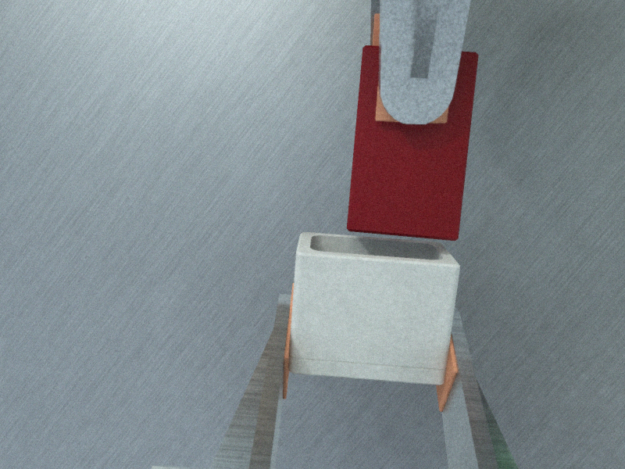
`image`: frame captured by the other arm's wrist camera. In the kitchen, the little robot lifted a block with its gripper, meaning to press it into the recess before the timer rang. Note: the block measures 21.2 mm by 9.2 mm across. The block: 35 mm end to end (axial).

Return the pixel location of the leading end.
(400, 234)
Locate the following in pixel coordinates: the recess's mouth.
(374, 246)
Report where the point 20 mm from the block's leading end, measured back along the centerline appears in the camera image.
(410, 132)
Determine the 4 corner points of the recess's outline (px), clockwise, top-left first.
(311, 234), (432, 243), (445, 260), (309, 250)
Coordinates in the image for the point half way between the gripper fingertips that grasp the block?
(404, 117)
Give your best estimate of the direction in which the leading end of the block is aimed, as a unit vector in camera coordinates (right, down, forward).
[-0.08, 0.99, 0.10]
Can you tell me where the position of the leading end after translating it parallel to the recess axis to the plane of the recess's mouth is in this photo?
(398, 246)
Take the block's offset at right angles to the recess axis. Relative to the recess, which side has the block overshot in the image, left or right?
Right
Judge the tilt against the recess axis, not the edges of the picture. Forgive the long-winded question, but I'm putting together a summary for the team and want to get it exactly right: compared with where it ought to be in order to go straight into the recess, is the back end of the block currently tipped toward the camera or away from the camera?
Away
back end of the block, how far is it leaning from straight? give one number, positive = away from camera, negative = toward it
+7°
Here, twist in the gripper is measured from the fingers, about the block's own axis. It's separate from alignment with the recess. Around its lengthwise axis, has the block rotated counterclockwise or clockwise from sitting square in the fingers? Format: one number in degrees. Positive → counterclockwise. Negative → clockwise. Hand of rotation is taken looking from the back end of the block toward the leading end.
-7
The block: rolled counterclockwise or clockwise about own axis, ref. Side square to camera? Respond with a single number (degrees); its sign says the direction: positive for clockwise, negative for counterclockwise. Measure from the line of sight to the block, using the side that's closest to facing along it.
-5
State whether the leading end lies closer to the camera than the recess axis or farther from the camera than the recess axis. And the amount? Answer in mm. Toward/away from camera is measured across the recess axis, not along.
farther, 2.2 mm
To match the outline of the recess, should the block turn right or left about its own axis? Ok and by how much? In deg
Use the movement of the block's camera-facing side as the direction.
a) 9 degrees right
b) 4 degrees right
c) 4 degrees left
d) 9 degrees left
b
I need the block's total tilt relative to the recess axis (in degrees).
7 degrees
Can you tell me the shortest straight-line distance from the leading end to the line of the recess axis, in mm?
5.2 mm
